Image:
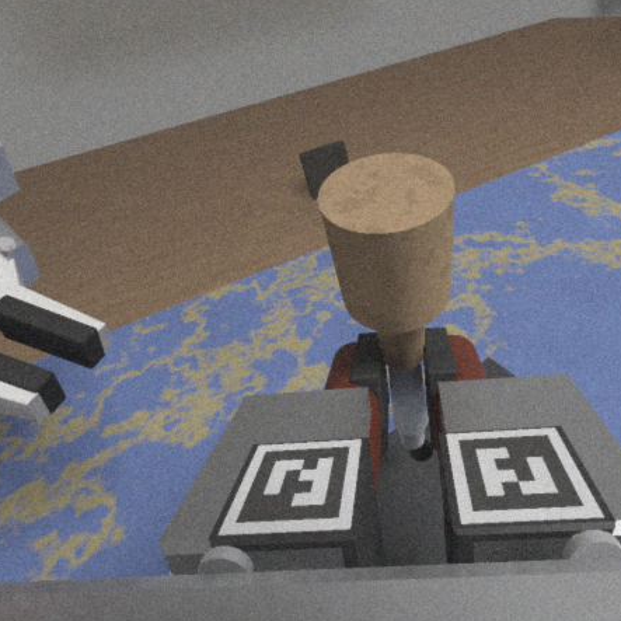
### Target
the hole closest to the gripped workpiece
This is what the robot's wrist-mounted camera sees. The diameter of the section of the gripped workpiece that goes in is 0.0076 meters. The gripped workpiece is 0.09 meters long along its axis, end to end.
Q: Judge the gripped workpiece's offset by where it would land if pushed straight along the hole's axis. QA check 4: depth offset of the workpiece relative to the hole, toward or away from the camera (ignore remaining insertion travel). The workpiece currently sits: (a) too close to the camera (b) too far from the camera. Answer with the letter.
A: a

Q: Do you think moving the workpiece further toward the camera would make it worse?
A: Yes

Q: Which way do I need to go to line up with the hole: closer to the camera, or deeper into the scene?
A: Deeper into the scene.

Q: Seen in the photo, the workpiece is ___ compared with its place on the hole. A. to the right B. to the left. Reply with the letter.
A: B

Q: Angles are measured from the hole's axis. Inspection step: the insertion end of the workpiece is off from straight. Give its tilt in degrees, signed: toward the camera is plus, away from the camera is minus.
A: -6°

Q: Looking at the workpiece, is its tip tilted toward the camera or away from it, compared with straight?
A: away
